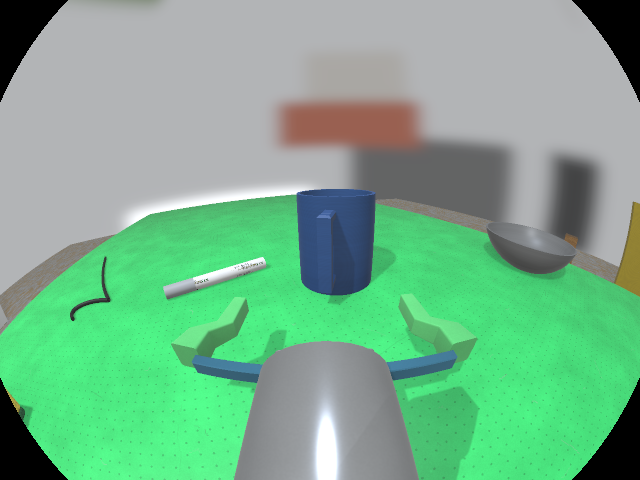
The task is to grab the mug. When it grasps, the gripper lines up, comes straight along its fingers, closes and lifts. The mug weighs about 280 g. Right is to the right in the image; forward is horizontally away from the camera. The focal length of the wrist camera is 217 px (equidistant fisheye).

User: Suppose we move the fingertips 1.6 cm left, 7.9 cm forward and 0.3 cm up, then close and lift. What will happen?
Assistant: It's held firmly, and lifts cleanly.

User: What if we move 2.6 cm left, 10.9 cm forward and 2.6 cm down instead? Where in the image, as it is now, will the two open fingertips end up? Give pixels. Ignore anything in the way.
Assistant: [257, 269] and [344, 268]

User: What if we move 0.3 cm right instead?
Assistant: [251, 304] and [403, 301]

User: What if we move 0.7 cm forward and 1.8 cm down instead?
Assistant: [254, 318] and [392, 315]
